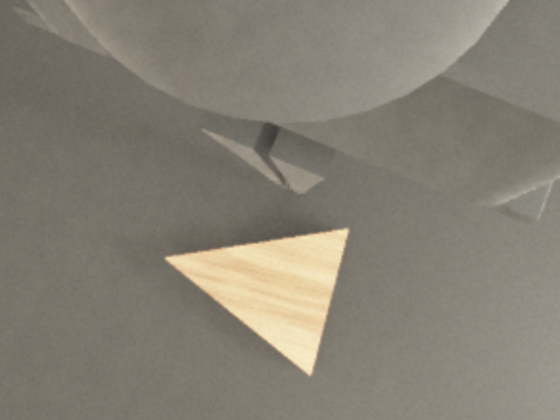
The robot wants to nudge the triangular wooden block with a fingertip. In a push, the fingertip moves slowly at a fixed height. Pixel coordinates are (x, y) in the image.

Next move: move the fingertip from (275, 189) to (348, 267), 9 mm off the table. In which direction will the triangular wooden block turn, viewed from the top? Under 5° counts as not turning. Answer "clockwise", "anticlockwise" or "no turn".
clockwise
